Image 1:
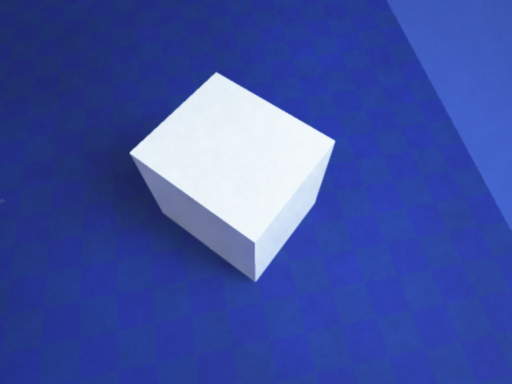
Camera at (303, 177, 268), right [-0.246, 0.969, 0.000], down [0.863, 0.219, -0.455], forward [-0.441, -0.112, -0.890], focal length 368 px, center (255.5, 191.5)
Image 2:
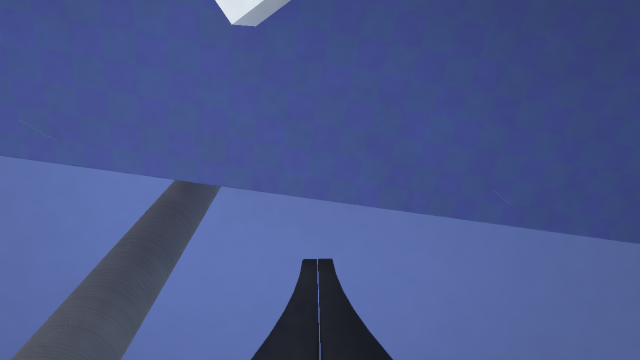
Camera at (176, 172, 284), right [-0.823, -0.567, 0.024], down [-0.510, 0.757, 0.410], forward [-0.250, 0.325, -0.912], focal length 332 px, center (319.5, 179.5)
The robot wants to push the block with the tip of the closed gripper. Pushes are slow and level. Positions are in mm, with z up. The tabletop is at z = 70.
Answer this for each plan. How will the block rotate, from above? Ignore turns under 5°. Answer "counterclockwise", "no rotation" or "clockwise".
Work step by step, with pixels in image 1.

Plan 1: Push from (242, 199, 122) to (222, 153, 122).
Center of mass: (236, 181)
Path: (342, 234) to (247, 172)
Looking along the push, its line passes 1 mm left of the center of mass.
That leaves almost no lever to turn it.
Answer: no rotation
